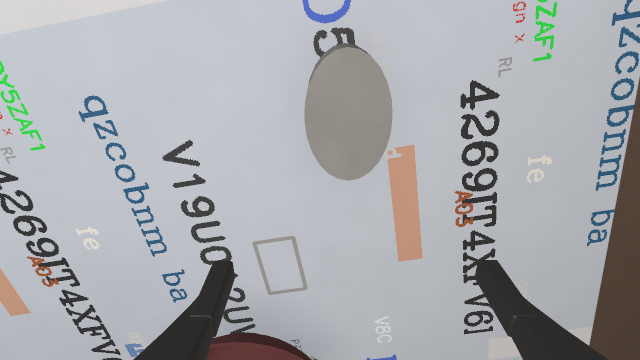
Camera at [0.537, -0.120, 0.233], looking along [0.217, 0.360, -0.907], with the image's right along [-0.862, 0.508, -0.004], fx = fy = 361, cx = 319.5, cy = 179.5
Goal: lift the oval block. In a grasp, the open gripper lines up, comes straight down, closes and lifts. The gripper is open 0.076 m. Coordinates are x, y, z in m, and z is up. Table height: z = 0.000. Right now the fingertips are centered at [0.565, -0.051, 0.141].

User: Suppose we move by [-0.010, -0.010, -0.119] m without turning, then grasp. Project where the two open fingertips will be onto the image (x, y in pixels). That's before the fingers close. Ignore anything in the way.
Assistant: [280, 123] and [407, 122]

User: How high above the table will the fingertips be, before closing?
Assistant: 0.022 m

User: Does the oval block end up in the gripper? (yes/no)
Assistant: yes

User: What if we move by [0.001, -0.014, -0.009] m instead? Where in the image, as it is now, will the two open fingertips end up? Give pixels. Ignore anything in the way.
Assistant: [213, 221] and [447, 221]

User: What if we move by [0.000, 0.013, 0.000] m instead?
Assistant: [258, 297] and [489, 297]
